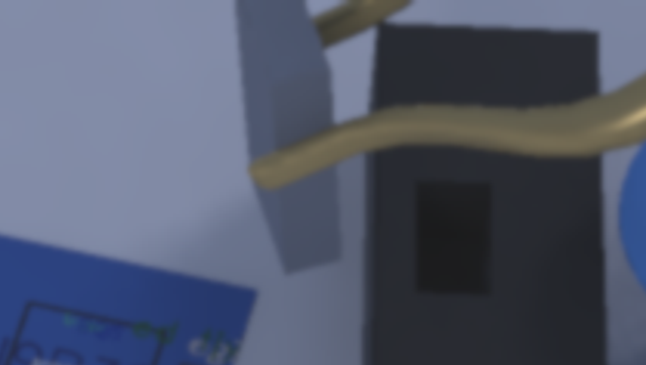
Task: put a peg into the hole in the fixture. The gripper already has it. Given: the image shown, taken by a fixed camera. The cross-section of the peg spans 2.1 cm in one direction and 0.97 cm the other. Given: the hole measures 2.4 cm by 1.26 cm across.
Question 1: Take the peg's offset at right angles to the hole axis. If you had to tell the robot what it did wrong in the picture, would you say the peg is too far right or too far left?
I'd say it's too far left.

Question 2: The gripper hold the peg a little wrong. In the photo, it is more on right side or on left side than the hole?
Left side

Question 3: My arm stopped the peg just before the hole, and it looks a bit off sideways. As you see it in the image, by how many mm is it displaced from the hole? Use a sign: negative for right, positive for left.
+26.2 mm

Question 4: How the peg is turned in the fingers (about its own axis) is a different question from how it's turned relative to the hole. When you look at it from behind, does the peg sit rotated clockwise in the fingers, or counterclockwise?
counterclockwise

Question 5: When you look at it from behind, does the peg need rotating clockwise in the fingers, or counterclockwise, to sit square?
clockwise

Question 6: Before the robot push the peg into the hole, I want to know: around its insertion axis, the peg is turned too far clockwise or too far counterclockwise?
Too far counterclockwise

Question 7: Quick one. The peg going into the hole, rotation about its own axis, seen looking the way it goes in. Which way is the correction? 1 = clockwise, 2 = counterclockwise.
1

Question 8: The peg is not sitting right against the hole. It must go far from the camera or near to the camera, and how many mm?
Far from the camera, by 5.3 mm.

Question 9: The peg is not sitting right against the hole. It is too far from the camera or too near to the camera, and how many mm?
Too near to the camera, by 5.3 mm.

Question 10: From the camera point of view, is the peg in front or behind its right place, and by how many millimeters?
In front, 5.3 mm

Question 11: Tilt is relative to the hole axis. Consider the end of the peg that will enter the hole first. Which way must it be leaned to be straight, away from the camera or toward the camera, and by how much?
Toward the camera, 3°

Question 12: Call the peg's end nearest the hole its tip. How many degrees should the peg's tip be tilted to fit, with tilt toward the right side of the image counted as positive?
-5°

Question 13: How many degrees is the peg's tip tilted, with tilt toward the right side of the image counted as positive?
5°

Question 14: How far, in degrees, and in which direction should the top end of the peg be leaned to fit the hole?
5° to the right
